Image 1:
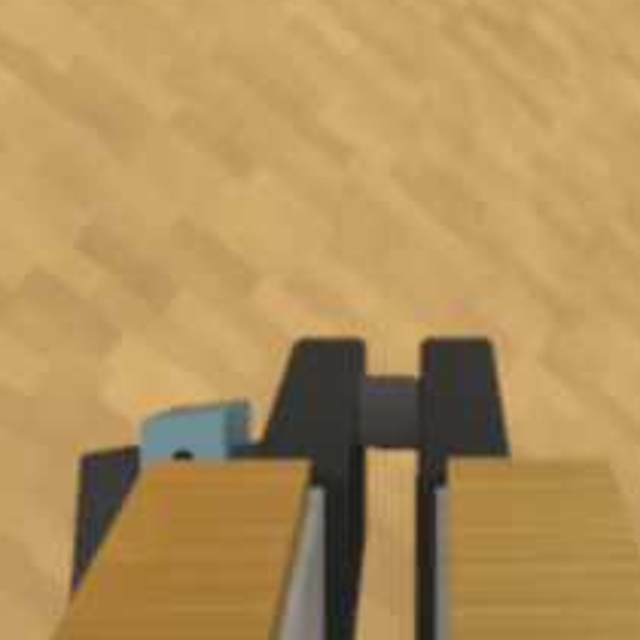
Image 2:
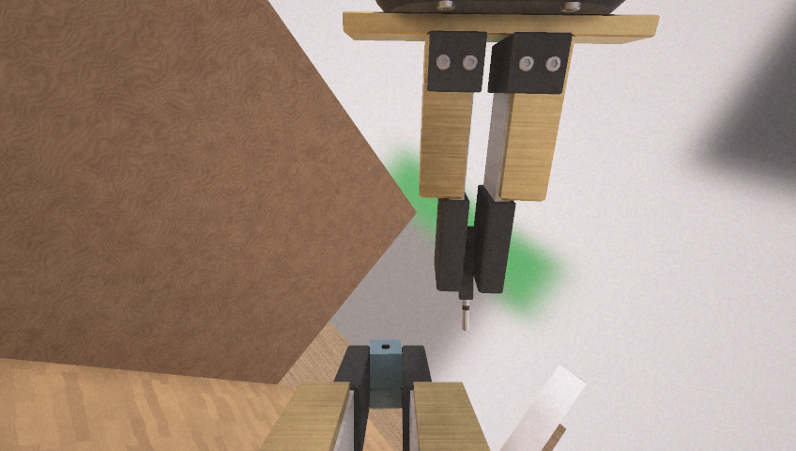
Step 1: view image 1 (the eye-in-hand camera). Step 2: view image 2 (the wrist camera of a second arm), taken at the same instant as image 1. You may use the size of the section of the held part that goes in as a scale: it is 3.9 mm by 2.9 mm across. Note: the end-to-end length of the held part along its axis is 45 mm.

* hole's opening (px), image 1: [182, 465]
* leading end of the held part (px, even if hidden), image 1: [403, 432]
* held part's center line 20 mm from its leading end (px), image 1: [397, 423]
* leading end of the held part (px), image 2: [465, 329]
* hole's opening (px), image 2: [385, 346]
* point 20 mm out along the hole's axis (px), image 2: [385, 300]
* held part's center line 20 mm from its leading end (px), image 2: [465, 283]
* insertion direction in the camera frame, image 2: [0.00, 1.00, 0.07]
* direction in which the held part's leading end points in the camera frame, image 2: [-0.02, 1.00, -0.09]
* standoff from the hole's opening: 6.0 mm
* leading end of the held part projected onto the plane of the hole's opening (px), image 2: [465, 343]
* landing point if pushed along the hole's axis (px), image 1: [406, 427]
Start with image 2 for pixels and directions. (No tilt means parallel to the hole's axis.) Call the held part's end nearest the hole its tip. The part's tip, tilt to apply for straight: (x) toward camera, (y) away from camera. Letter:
y
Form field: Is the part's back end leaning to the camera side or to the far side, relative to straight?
The back end leans 9.3° to the far side.
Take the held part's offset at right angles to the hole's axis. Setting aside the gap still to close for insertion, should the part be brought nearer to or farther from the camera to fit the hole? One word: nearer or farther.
nearer
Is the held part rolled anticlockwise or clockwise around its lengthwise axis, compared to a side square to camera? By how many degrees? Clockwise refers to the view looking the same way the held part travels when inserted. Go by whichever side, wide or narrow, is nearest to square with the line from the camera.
Unclear from this view: somewhere between 26.0° clockwise and 25.0° anticlockwise. A closer look or another angle would help.
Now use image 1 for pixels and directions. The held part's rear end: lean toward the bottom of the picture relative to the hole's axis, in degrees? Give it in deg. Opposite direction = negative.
-9.2
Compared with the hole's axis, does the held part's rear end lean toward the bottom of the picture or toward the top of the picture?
up
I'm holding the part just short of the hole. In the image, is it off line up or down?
up
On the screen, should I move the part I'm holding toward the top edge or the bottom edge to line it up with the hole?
bottom
